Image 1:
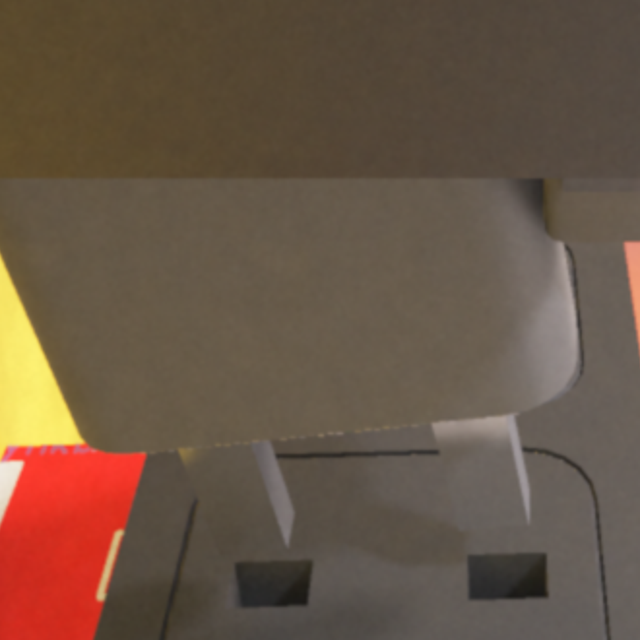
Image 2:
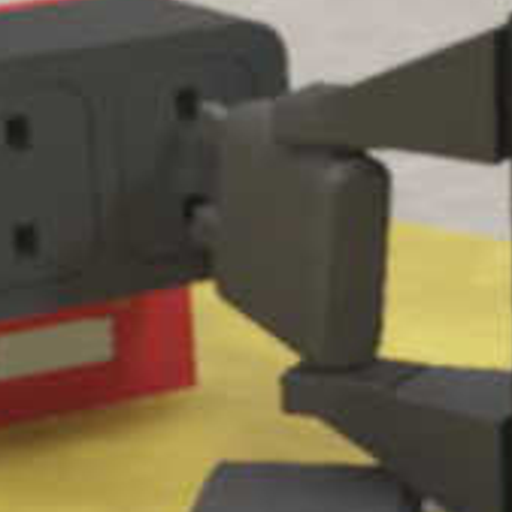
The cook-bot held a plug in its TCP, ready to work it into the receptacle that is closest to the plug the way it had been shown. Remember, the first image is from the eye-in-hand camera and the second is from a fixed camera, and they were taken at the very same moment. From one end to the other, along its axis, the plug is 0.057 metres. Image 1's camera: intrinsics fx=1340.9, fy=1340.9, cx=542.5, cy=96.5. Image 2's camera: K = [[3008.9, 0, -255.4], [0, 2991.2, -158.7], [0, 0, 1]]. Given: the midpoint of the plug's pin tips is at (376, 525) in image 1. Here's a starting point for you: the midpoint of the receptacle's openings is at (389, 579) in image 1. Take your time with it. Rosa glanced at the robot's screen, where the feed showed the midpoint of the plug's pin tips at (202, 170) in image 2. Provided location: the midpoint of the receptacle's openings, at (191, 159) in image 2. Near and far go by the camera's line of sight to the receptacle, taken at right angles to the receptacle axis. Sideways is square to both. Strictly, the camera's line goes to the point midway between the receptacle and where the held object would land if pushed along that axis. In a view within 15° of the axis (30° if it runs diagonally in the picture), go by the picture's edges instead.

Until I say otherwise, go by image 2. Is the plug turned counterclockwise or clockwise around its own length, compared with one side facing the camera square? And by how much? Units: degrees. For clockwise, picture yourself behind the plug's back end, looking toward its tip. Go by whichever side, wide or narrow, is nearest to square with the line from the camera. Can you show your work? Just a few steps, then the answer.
Across its tip, its midline runs from (199, 236) to (205, 103)
Square to the camera, that would run from (163, 228) to (241, 111)
So it's rolled about 36° counterclockwise
So: counterclockwise, 36 deg
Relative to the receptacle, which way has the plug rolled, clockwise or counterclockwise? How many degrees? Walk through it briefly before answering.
Across its tip, its midline runs from (199, 236) to (205, 103)
Matched to the receptacle, that would run from (202, 235) to (203, 103)
So it's rolled about 2° clockwise
So: clockwise, 2 deg
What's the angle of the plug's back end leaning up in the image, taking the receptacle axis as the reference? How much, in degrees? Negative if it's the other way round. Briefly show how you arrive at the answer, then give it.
Tip at (202, 170)
50 mm back along its center line: (335, 256)
If it were straight, that would be at (337, 220)
The difference has a component of 34.8 px down in the image
At about 5.4 px/mm, that's 34.8 / 5.4 = 6.4 mm
Its back end leans asin(6.4 / 50) = 7° that way, so its tip points up in the image
So: -7
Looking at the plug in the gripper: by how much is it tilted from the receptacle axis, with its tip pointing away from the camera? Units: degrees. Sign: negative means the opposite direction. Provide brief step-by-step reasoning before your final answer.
Tip at (202, 170)
50 mm back along its center line: (335, 256)
If it were straight, that would be at (337, 220)
The difference has a component of 12.6 px farther from the camera
At about 4.6 px/mm, that's 12.6 / 4.6 = 2.7 mm
Its back end leans asin(2.7 / 50) = 3° that way, so its tip points closer to the camera
So: -3
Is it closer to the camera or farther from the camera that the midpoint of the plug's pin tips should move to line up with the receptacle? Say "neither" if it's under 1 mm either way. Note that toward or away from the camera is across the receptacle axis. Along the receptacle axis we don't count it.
neither
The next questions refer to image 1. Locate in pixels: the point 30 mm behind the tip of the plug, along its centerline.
(299, 268)
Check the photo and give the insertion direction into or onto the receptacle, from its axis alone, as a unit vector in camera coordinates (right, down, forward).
[0.00, 0.85, 0.52]
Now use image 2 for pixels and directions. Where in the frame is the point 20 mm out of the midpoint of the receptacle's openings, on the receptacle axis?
(241, 178)
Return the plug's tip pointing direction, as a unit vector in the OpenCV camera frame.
[-0.35, -0.22, 0.91]
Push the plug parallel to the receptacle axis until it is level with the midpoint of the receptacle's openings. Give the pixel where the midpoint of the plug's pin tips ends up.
(187, 164)
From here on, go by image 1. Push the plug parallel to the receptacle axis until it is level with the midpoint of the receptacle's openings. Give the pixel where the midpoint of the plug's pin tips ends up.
(380, 571)
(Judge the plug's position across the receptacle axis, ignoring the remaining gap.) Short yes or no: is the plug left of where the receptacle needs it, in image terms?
Yes
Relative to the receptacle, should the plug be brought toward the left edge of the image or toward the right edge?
It should be brought toward the right edge.
